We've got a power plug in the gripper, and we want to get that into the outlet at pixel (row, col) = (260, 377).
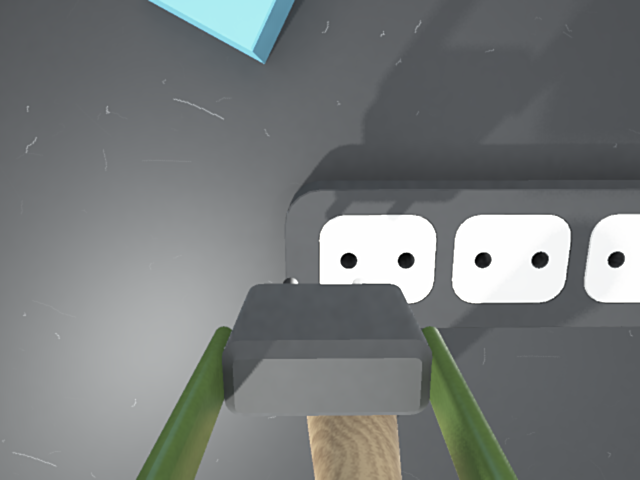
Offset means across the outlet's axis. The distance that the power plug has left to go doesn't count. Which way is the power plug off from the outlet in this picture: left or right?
left
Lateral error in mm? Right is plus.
-17.1 mm
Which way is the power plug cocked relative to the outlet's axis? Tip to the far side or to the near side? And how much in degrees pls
0°
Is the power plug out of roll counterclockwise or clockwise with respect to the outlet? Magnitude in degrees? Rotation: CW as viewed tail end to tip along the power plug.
0°
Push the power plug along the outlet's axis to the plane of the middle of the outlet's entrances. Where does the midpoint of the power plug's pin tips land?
[324, 258]
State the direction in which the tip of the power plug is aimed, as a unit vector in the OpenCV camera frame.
[-0.01, -0.24, 0.97]
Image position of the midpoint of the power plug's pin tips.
[324, 284]
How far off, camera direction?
4.6 mm too close to the camera.
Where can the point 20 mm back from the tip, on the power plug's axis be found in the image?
[325, 314]
